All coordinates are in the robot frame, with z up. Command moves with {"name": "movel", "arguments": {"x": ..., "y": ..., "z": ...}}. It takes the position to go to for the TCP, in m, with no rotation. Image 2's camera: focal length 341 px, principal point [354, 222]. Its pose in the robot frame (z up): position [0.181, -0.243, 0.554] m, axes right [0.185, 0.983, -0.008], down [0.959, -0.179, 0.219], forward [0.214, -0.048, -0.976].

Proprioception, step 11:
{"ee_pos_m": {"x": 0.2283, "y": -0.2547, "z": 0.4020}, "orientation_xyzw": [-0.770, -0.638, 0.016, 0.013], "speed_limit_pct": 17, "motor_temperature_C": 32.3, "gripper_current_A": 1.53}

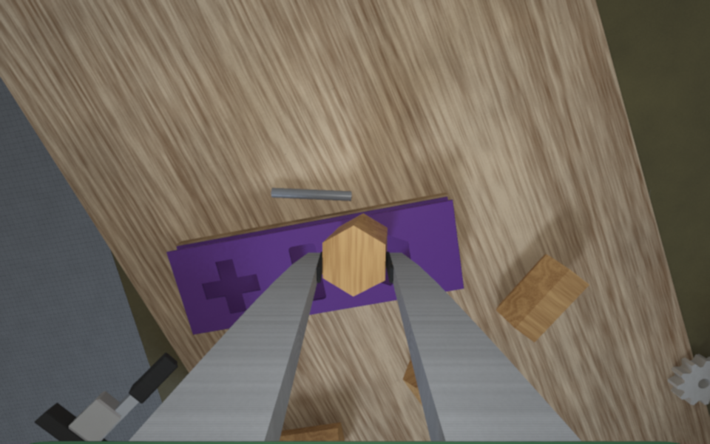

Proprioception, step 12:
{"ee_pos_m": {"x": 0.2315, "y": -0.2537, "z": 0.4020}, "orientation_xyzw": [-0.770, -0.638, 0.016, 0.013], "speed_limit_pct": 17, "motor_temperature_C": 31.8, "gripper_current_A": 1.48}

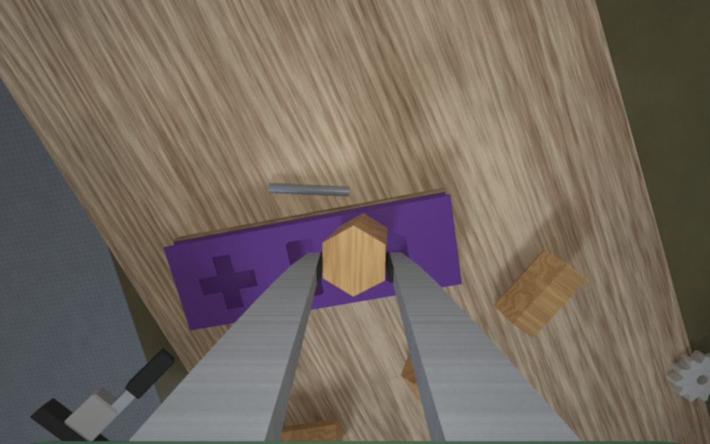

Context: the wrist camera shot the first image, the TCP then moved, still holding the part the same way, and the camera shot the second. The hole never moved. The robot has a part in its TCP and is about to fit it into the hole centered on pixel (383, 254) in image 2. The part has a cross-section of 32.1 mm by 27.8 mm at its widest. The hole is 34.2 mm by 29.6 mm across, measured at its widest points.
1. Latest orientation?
[-0.770, -0.638, 0.016, 0.013]

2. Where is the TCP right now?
{"x": 0.2315, "y": -0.2537, "z": 0.4020}
